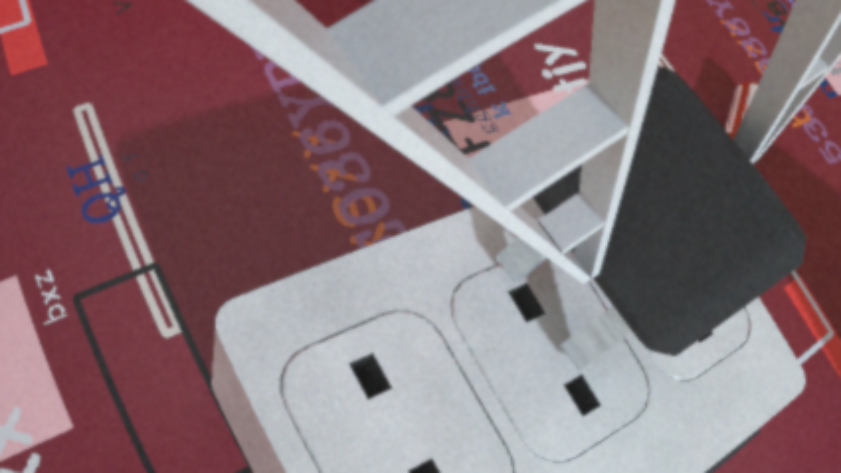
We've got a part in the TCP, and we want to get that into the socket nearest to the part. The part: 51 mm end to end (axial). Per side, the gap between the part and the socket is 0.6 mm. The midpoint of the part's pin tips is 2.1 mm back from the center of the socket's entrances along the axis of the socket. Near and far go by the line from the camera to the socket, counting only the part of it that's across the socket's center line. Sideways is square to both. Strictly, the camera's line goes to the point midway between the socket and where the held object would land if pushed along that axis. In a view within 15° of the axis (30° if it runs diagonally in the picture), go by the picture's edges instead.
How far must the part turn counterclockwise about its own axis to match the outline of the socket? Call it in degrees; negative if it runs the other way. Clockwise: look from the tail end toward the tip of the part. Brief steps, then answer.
Across its tip, its midline runs from (498,256) to (581,369)
Matched to the socket, that would run from (501,255) to (578,370)
So it's rolled about 6° counterclockwise
Answer: -6
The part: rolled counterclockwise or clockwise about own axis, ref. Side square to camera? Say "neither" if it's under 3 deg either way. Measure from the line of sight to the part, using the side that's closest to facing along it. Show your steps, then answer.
Across its tip, its midline runs from (498,256) to (581,369)
Square to the camera, that would run from (495,257) to (583,367)
So it's rolled about 6° clockwise
Answer: Clockwise
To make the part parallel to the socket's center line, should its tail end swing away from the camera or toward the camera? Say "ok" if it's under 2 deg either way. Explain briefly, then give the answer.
If it were straight, the part would be seen about 34° from end-on
It's seen about 64° from end-on
Its tail end leans 64 - 34 = 30° away from the camera, so its tip points toward the camera
Answer: Toward
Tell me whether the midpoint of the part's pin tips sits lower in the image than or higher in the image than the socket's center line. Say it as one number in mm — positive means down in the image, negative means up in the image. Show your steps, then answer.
Tip at (539,312), socket at (554,348)
Gap along the axis ≈ 2.1 mm
Pushed straight in, it lands at (535,316)
Its miss has a component of 37.0 px up in the image
Scale that way ≈ 4.93 px/mm
Offset = 37.0 / 4.93 = 7.5 mm
Answer: -7.5
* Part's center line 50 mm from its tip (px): (735,153)
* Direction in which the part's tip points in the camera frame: [-0.70, 0.59, 0.41]
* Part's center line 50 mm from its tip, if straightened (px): (677,184)
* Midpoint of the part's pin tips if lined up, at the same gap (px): (558,345)
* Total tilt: 31 deg
